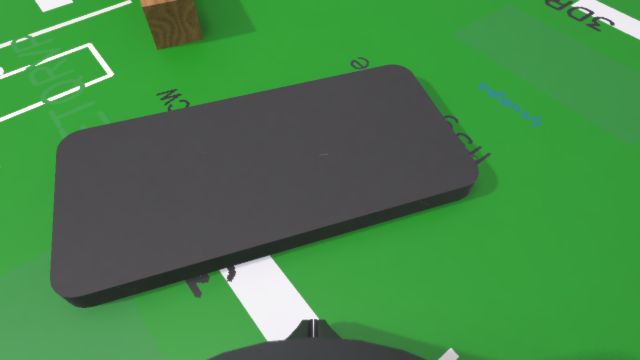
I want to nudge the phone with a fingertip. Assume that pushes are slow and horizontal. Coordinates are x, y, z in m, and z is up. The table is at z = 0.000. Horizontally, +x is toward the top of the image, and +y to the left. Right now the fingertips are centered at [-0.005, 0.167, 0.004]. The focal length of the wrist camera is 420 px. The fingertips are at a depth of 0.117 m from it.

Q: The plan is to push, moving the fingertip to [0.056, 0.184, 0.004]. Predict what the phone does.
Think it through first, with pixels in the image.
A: The push goes from [313, 331] to [269, 161].
In the image, it goes mostly up.
The center of mass is at [266, 163].
The push's line passes through the center of mass.
Pushing up, through the center of mass, slides it with almost no turn.
Answer: It slides along with almost no turn.

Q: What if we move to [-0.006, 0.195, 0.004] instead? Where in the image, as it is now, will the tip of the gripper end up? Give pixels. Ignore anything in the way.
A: [213, 332]

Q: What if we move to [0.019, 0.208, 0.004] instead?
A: [184, 250]

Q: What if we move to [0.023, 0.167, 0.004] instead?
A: [314, 243]

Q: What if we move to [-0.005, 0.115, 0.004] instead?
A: [499, 331]

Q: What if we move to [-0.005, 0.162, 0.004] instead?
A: [330, 331]
